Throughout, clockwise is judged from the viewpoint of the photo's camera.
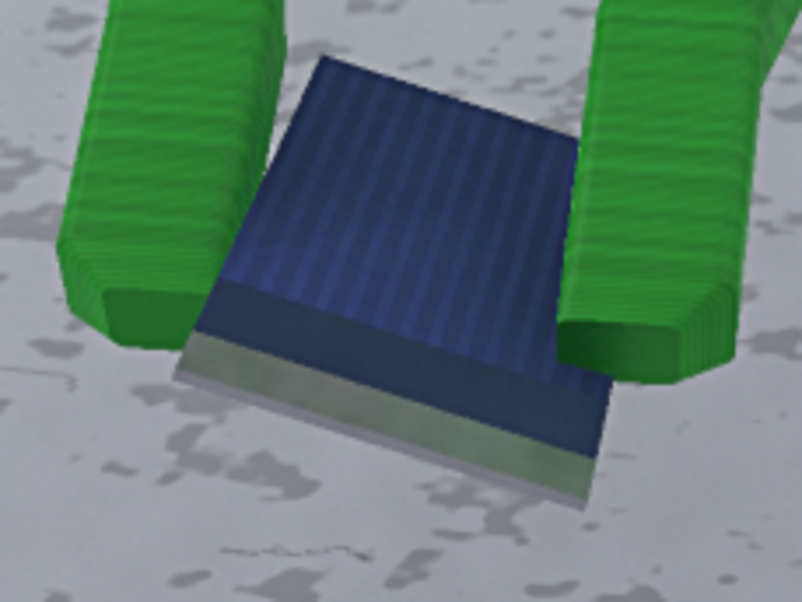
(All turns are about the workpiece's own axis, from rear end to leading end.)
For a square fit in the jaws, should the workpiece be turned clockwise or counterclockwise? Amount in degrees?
15° counterclockwise
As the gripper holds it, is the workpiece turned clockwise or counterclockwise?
Clockwise
